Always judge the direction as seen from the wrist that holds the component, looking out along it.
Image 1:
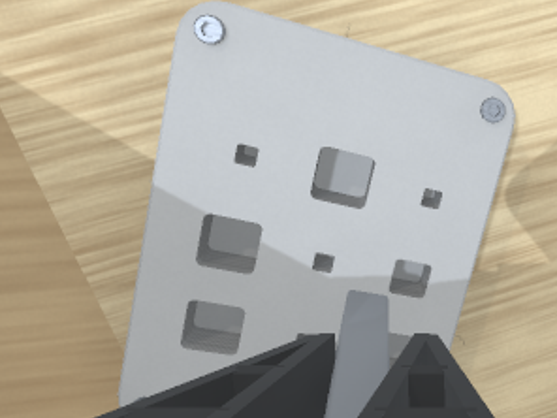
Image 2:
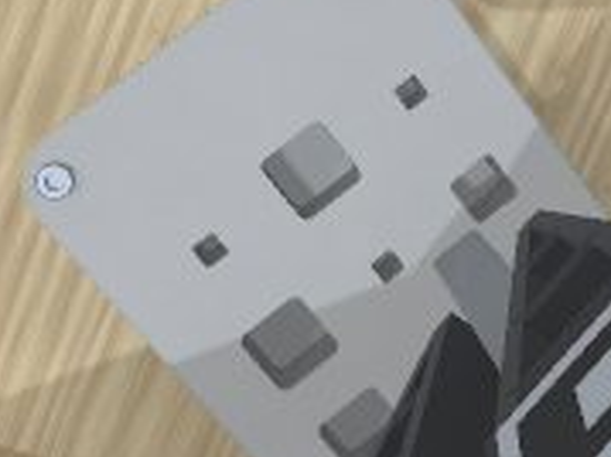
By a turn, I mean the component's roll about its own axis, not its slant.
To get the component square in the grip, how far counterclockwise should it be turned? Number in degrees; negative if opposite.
14
